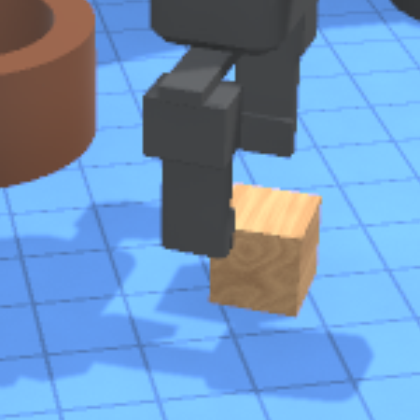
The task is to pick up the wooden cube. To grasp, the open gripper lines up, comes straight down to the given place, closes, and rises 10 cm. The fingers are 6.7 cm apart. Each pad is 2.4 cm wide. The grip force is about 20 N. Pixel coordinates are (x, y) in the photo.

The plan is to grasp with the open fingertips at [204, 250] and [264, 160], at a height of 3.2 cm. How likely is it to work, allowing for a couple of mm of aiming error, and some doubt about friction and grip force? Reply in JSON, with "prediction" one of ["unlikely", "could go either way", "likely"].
{"prediction": "could go either way"}
